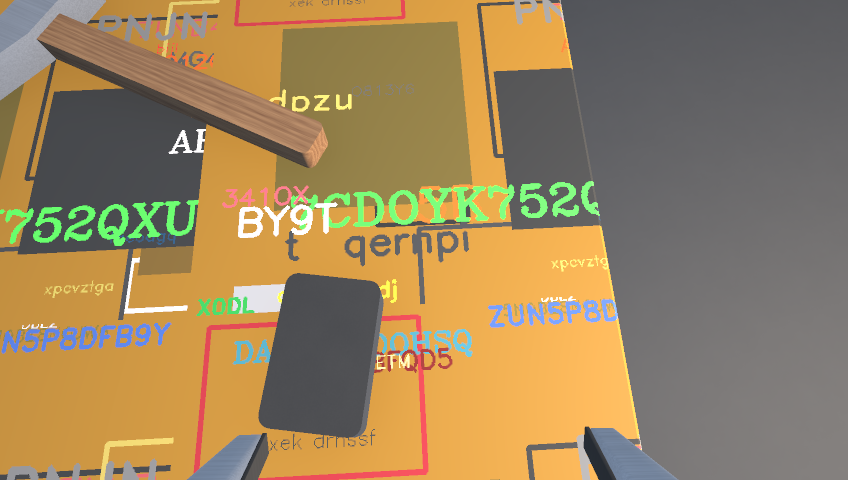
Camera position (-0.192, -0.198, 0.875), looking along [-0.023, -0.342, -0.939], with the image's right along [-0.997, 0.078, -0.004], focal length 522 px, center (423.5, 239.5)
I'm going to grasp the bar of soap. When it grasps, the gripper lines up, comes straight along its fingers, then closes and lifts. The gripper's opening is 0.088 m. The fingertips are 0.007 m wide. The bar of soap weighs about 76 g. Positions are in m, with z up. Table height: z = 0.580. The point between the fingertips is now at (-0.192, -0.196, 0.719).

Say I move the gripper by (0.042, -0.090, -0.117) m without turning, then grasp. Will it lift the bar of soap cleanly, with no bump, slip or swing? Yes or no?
No

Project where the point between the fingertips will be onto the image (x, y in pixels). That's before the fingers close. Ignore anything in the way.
(337, 267)

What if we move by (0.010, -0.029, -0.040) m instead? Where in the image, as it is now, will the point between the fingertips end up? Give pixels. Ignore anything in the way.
(392, 356)

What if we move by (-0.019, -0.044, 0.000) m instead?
(474, 282)

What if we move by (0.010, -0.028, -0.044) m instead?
(393, 359)

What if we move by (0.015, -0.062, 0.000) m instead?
(363, 235)

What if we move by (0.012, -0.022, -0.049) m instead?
(389, 379)
